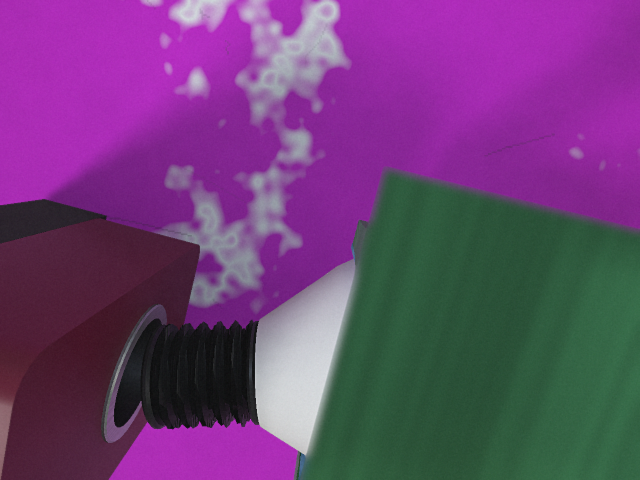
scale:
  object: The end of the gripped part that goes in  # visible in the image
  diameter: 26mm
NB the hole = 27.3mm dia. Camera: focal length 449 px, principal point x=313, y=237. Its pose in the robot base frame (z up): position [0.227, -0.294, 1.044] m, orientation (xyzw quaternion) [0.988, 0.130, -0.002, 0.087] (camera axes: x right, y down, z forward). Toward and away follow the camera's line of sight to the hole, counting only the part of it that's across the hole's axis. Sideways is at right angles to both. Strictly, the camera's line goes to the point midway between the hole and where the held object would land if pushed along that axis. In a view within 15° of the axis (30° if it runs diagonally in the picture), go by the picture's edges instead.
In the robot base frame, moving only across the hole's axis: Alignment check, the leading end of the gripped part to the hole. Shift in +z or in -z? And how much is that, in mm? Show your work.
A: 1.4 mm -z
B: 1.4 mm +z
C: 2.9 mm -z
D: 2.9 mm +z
Move down in the image ≈ 0.1 mm, along [0.00, -0.86, 0.51]
Move away from the camera ≈ 1.7 mm, along [0.00, -0.51, -0.86]
z: 0.1 × 0.51 + 1.7 × -0.86 = -1.4 mm
Answer: A
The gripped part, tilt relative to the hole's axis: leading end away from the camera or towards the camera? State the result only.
away
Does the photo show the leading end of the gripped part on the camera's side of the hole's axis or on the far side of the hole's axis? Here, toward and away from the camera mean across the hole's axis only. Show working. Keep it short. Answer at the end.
Leading end at x=158, y=375, hole at x=140, y=371
Gap along the axis ≈ 5.1 mm
Pushed straight in, it lands at x=138, y=370
Its miss has a component of 1.8 px towards the camera
Scale that way ≈ 1.02 px/mm
Offset = 1.8 / 1.02 = 1.8 mm
Answer: camera's side
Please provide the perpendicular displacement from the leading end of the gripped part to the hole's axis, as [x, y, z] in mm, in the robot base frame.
[0.0, -0.9, -1.4]
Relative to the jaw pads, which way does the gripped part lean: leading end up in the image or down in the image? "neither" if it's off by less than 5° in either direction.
down
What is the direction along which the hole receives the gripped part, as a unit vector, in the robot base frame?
[-1.00, 0.00, 0.00]
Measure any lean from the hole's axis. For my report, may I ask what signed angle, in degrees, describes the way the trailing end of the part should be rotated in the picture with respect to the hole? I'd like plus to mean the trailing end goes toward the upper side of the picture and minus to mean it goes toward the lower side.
-16°
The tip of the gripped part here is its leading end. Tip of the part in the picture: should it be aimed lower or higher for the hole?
higher
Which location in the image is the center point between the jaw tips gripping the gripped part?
x=336, y=341
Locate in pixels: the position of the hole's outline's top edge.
x=159, y=319
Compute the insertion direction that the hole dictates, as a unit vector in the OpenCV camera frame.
[-0.97, -0.26, -0.02]
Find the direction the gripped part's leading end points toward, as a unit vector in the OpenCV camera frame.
[-1.00, 0.04, 0.00]
